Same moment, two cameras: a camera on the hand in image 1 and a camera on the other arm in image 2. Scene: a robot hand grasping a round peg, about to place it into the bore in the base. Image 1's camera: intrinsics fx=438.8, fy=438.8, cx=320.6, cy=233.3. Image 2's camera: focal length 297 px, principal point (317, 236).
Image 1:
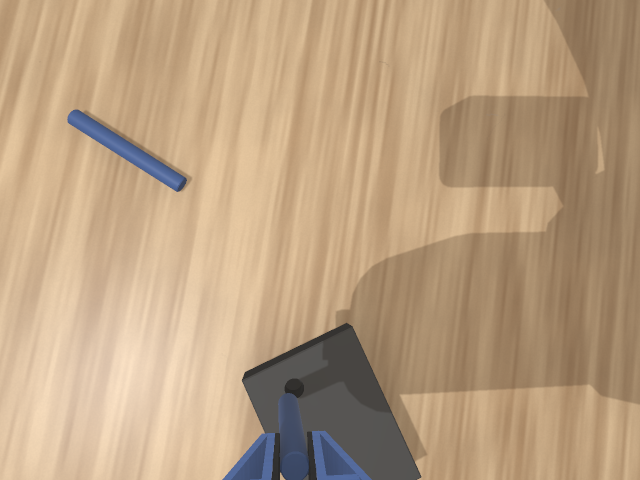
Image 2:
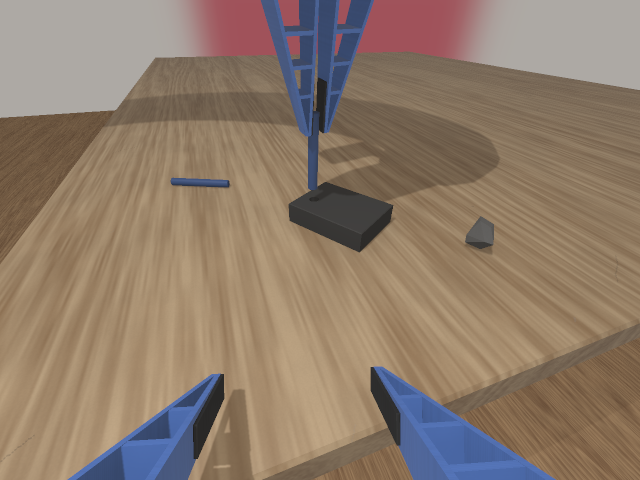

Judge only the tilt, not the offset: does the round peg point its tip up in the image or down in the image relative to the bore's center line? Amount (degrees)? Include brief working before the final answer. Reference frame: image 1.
Tip at (288, 403)
50 mm back along its center line: (293, 455)
If it were straight, that would be at (291, 454)
The difference has a component of 1.3 px down in the image
At about 3.86 px/mm, that's 1.3 / 3.86 = 0.3 mm
Its back end leans asin(0.3 / 50) = 0° that way
Answer: 0°
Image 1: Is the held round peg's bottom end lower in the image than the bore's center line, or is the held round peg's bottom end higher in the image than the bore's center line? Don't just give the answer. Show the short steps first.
Tip at (288, 403), bore at (294, 388)
Gap along the axis ≈ 11.9 mm
Pushed straight in, it lands at (287, 394)
Its miss has a component of 6.3 px down in the image
Scale that way ≈ 2.51 px/mm
Offset = 6.3 / 2.51 = 2.5 mm
Answer: Lower
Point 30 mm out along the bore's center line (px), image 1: (297, 409)
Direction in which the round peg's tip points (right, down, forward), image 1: [-0.11, 0.10, 0.99]
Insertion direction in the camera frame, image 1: [-0.09, 0.10, 0.99]
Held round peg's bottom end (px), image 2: (312, 188)
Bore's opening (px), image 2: (314, 199)
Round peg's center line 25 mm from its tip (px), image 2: (313, 158)
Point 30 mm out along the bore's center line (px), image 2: (314, 165)
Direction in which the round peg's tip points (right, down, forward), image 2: [-0.02, 0.80, 0.60]
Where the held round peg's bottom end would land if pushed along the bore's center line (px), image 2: (312, 201)
